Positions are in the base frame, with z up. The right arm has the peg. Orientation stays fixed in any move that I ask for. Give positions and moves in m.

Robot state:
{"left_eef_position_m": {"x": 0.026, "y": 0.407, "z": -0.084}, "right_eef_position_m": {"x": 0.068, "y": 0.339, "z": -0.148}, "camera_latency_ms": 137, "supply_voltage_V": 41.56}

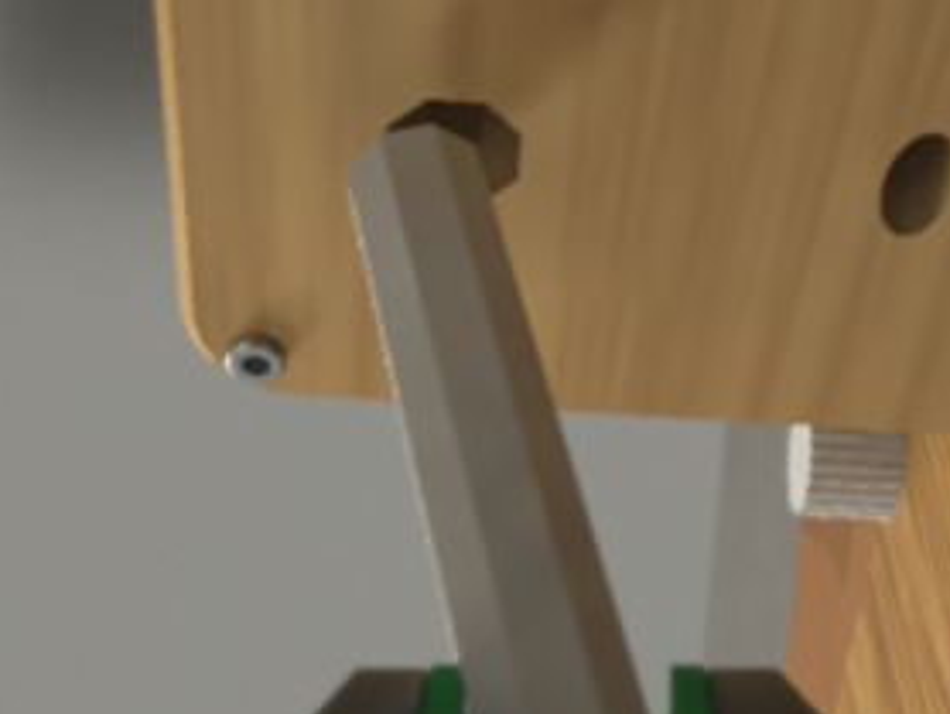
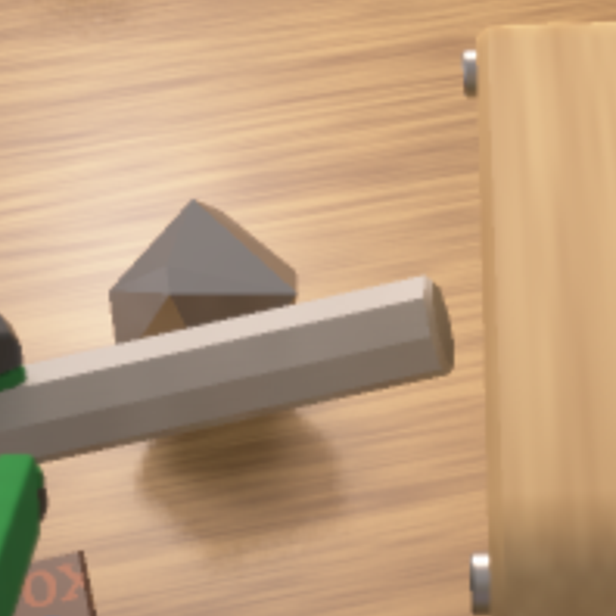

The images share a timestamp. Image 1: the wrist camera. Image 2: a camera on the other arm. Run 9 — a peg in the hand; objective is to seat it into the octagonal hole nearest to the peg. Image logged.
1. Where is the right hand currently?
{"x": 0.068, "y": 0.339, "z": -0.148}
